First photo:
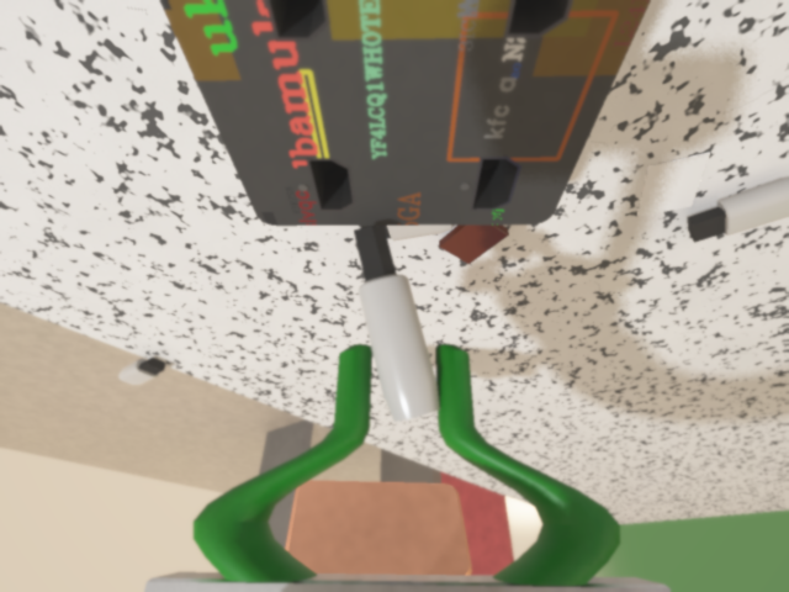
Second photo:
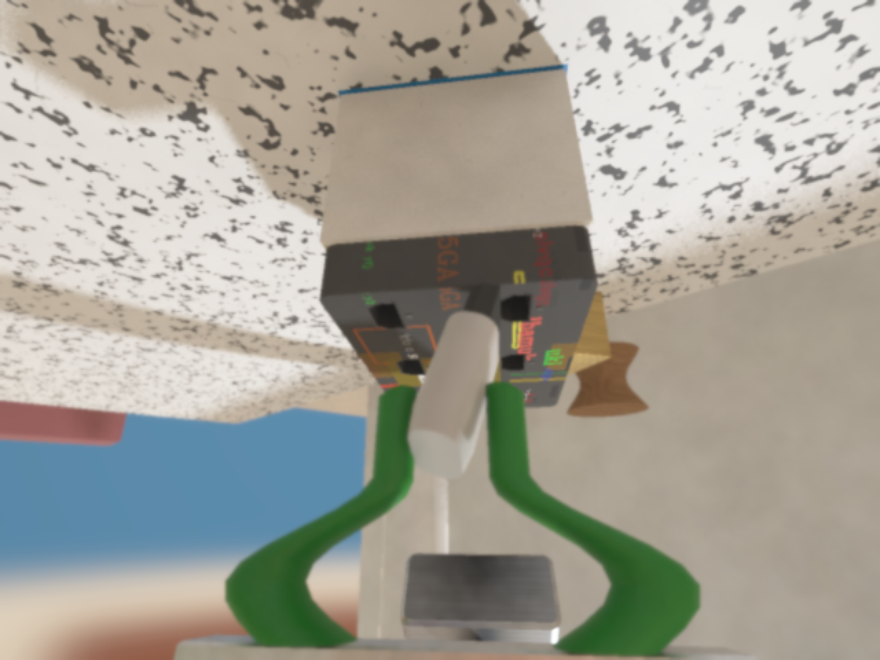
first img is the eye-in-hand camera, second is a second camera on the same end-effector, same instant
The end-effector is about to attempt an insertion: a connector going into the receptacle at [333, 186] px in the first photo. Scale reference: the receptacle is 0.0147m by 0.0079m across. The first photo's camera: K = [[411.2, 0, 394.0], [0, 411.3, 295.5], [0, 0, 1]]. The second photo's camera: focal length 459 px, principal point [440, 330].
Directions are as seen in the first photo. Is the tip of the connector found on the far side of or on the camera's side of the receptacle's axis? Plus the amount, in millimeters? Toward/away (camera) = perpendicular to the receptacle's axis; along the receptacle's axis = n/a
10.7 mm to the far side
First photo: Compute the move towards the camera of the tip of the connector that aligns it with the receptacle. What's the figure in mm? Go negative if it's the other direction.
10.7
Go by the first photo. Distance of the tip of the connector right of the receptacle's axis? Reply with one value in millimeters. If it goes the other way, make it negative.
9.5
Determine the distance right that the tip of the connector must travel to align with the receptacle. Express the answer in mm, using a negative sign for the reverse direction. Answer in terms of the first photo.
-9.5
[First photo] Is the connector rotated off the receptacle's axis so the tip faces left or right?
left
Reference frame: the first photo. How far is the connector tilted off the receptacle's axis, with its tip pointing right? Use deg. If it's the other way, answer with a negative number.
-17
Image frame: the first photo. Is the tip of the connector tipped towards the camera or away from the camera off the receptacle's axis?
towards
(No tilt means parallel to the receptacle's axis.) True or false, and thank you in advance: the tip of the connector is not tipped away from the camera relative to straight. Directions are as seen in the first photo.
True
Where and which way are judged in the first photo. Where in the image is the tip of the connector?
[370, 237]
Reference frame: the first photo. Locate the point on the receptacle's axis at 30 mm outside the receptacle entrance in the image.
[318, 302]
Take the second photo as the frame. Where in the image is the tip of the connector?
[486, 304]
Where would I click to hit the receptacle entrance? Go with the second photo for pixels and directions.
[515, 309]
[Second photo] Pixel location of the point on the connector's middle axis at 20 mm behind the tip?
[466, 364]
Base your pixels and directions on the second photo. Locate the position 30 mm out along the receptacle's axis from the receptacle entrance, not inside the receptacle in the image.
[523, 416]
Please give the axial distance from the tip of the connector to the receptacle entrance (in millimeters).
4.7
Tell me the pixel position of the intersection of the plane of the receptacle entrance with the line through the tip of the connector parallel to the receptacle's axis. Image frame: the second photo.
[485, 288]
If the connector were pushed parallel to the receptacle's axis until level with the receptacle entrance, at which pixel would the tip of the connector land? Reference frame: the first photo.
[370, 222]
